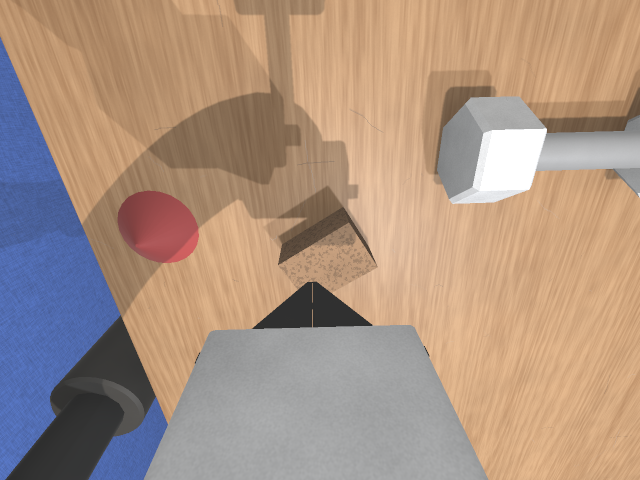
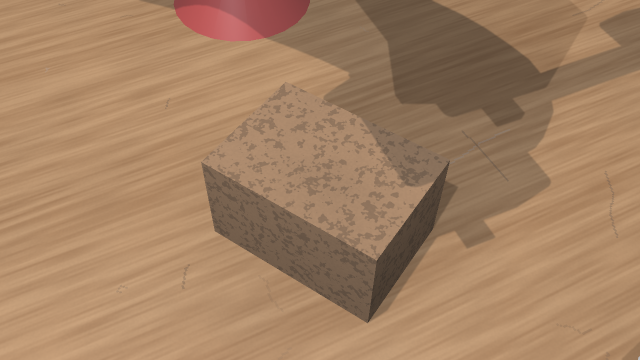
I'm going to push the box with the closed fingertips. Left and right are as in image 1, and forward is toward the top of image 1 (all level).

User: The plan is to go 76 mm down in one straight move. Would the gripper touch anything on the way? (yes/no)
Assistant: yes
